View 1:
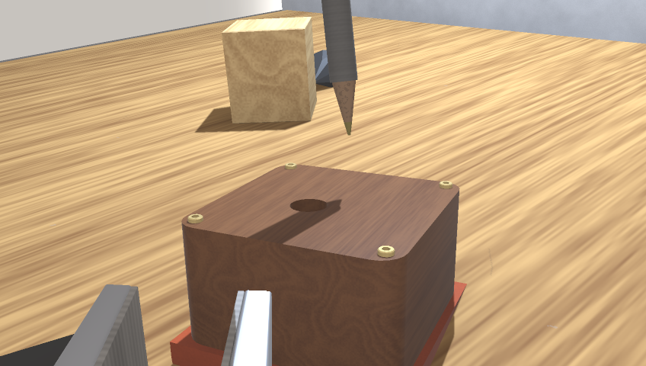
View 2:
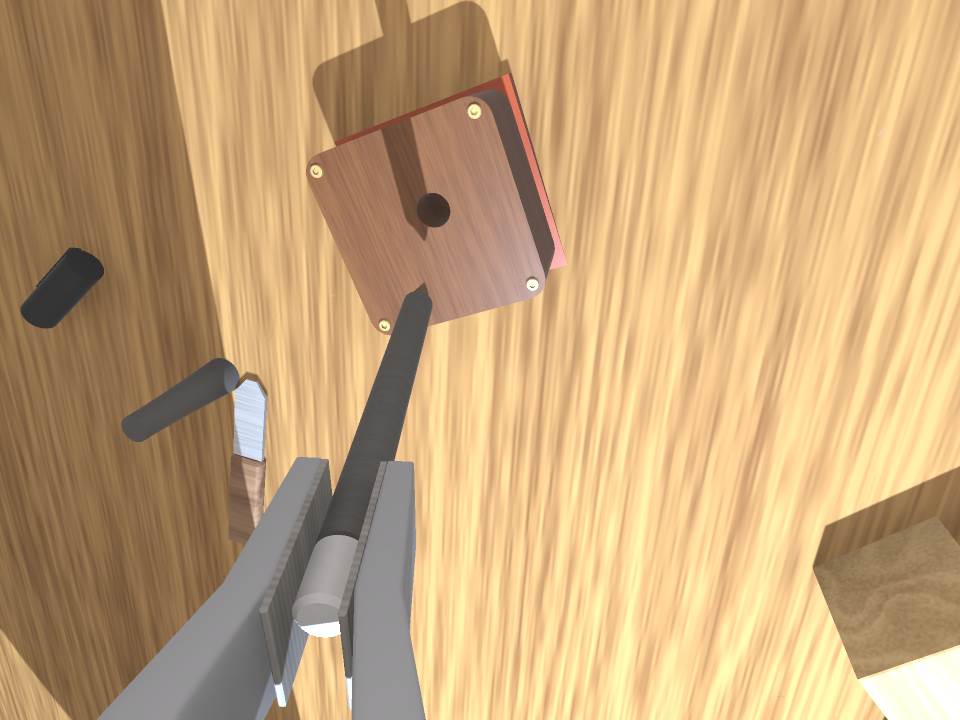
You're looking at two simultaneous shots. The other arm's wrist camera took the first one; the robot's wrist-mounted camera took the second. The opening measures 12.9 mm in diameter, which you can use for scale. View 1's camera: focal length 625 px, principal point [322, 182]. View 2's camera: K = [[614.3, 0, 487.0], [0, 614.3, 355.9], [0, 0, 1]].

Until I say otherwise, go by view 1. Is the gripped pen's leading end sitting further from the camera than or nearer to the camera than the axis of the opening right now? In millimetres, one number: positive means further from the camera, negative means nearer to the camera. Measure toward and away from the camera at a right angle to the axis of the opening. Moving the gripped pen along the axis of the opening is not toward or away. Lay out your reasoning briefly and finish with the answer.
View 1: leading end at [349, 135], opening at [308, 205]
View 2: leading end at [424, 283], opening at [433, 210]
Let g be the gap along the axis, d the offset away from view 1's camera, and s the offset to the right in view 1
s ≈ 14.2 mm
In view 1 it looks 24.3 mm out along the axis: 0.94 g + 0.34 d - 0.01 s = 24.3
In view 2 it looks 17.1 mm across the axis (down is positive): 1.0 d + 0.07 s = 17.1
Solving: g = 20.2 mm, d = 16.1 mm
Answer: 16.1
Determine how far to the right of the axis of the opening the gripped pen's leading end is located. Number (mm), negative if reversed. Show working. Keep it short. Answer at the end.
Leading end at [349, 135], opening at [308, 205]
Gap along the axis ≈ 20.2 mm
Pushed straight in, it lands at [349, 189]
Its miss has a component of 40.6 px to the right
Scale that way ≈ 2.85 px/mm
Offset = 40.6 / 2.85 = 14.2 mm
Answer: 14.2
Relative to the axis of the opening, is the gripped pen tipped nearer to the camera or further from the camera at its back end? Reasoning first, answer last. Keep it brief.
If it were straight, the gripped pen would be seen about 77° from end-on
It's seen about 84° from end-on
Its back end leans 84 - 77 = 7° further from the camera, so its leading end points nearer to the camera
Answer: Further
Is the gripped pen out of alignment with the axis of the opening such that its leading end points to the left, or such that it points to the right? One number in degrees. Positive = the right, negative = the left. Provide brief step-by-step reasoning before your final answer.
Leading end at [349, 135]
30 mm back along its center line: [340, 48]
If it were straight, that would be at [349, 48]
The difference has a component of 8.3 px to the left
At about 2.93 px/mm, that's 8.3 / 2.93 = 2.8 mm
Its back end leans asin(2.8 / 30) = 5° that way, so its leading end points to the right
Answer: 5
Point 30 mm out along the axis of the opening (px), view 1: [306, 117]
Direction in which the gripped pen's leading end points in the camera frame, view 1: [0.11, 0.98, 0.17]
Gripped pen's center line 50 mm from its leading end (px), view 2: [404, 348]
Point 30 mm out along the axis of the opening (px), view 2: [409, 231]
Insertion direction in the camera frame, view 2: [0.18, -0.44, 0.88]
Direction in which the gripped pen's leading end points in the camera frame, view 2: [0.02, -0.47, 0.88]
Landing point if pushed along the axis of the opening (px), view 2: [438, 266]
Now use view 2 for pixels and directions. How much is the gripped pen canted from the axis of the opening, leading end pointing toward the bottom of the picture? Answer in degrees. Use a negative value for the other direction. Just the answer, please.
-2
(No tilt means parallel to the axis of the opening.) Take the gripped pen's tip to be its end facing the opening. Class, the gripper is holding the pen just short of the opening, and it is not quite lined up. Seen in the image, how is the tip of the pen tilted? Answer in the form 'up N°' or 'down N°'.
up 2°
